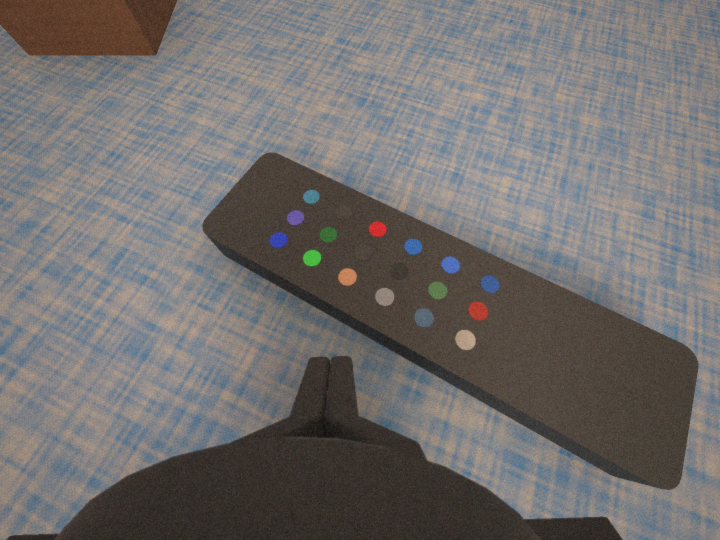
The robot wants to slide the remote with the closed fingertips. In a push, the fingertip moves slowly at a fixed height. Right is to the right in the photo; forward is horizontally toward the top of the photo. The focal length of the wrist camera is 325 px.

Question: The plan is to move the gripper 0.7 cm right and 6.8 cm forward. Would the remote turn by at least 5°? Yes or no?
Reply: Yes

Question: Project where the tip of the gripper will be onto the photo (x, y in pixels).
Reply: [352, 219]

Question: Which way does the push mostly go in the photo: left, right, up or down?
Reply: up

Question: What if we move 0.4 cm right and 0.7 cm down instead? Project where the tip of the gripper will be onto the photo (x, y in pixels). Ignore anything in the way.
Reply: [344, 385]

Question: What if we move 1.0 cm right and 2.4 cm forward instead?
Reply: [358, 317]
